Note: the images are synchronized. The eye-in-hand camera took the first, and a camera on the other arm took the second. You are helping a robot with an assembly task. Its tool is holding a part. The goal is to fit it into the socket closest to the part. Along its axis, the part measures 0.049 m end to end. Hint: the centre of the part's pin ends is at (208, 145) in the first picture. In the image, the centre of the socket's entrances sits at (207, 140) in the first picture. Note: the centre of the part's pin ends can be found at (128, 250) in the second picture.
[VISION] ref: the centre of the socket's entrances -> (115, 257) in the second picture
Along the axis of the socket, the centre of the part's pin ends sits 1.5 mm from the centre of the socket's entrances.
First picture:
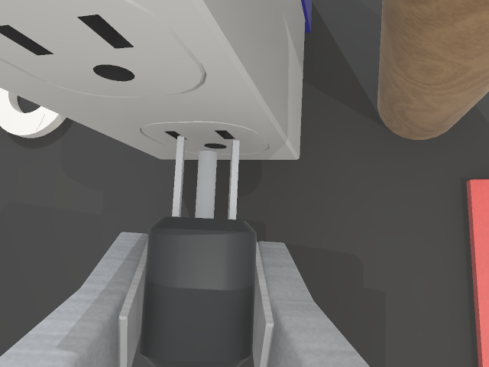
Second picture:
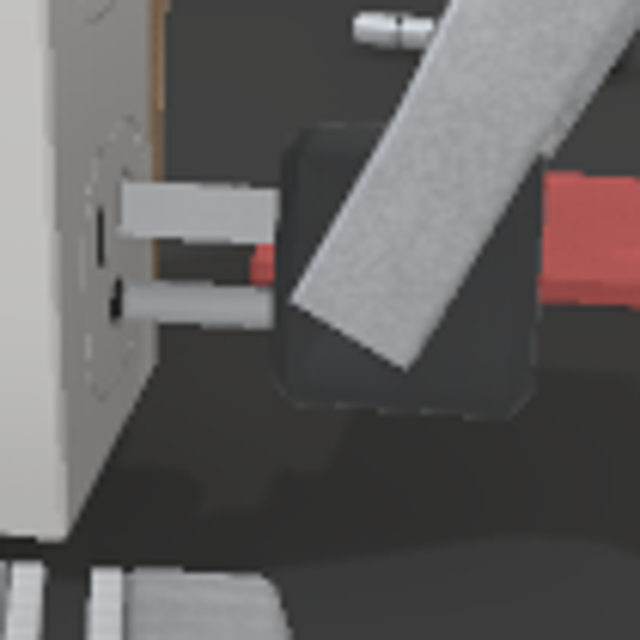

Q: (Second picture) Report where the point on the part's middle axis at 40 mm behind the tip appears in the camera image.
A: (463, 272)
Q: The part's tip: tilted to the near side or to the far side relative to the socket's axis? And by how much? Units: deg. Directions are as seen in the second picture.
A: Near side, 1 degree
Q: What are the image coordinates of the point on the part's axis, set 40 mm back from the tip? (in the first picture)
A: (199, 311)
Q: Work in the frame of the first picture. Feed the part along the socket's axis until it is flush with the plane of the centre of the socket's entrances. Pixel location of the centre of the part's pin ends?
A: (208, 139)
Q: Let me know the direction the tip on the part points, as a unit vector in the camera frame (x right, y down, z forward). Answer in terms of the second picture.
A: [-0.99, -0.07, 0.14]
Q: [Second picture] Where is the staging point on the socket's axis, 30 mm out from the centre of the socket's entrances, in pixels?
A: (365, 276)
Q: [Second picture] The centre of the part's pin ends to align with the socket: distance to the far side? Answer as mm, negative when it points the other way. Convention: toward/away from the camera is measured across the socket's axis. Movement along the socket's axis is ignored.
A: 0
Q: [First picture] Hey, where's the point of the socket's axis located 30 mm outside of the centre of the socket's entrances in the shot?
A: (198, 261)
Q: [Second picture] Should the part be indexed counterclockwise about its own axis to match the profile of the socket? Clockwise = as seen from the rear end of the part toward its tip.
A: Yes
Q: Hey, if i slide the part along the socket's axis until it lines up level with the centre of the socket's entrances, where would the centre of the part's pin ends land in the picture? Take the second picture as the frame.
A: (116, 249)
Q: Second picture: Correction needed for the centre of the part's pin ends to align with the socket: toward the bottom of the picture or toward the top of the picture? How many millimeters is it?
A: Down, 1 mm
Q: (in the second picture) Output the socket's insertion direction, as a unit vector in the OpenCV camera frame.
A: [-0.98, -0.07, 0.16]
